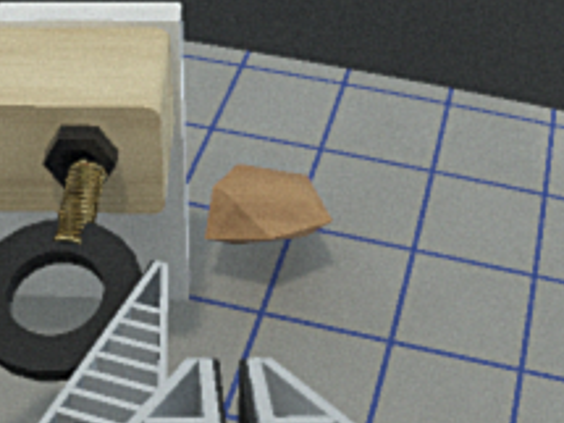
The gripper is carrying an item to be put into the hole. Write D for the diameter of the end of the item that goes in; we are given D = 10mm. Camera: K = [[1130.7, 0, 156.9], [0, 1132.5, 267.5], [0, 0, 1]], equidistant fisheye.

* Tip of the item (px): [88, 172]
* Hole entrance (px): [79, 164]
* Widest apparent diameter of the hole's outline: 40 px
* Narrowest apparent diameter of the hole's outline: 30 px
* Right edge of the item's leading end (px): [106, 176]
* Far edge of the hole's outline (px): [76, 179]
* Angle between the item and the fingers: 23°
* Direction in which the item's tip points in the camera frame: [0.17, -0.84, 0.52]
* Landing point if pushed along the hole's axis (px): [89, 164]
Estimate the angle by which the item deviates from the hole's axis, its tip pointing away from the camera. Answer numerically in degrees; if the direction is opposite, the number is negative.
-13
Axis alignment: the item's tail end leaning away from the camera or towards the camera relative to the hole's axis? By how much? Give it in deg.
Away, 13°
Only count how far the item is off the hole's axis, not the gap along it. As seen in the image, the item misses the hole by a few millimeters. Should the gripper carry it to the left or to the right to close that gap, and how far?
To the left, 2.8 mm
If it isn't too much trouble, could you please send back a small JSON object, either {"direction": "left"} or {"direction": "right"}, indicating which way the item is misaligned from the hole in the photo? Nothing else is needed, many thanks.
{"direction": "right"}
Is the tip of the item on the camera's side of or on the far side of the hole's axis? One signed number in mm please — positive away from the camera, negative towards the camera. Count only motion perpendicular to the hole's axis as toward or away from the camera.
-0.7
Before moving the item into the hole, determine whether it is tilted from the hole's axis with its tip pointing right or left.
Right
